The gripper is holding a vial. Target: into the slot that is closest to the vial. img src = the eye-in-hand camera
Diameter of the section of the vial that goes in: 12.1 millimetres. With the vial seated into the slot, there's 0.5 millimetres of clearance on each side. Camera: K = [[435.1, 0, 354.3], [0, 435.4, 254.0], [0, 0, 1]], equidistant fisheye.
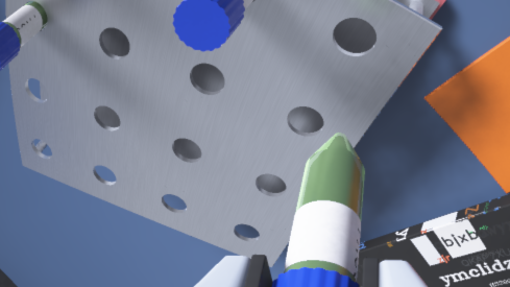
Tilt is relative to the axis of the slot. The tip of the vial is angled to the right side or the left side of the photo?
It is angled to the left side.

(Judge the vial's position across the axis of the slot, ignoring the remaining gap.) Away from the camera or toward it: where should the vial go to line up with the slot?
Toward it

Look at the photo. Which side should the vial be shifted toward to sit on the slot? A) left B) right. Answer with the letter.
A

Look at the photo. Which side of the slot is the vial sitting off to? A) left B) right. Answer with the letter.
B
